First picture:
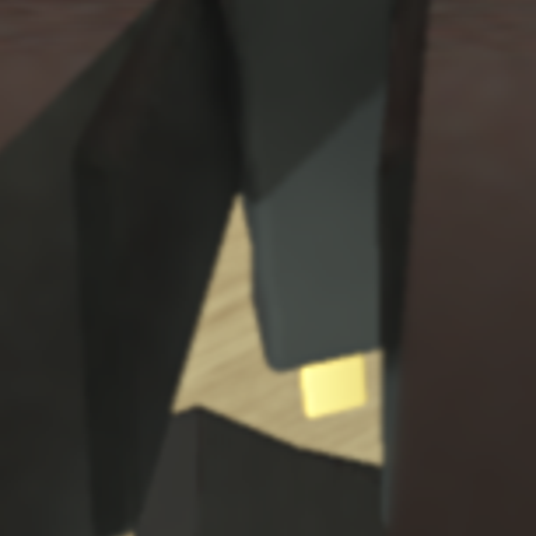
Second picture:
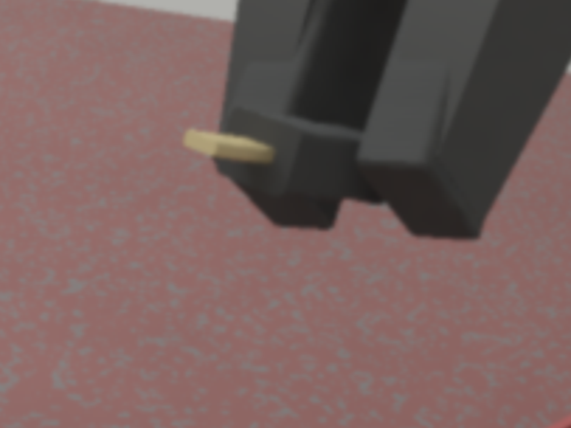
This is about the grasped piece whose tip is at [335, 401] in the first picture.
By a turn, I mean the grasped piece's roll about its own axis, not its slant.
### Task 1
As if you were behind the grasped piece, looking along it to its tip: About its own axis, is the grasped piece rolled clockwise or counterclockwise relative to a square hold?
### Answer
counterclockwise
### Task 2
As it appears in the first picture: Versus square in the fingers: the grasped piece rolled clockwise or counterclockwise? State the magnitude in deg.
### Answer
counterclockwise, 15°
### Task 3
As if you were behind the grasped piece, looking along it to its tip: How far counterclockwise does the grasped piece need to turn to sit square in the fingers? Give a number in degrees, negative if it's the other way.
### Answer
-15
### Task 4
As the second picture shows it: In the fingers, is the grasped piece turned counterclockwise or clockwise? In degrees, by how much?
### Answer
clockwise, 15°
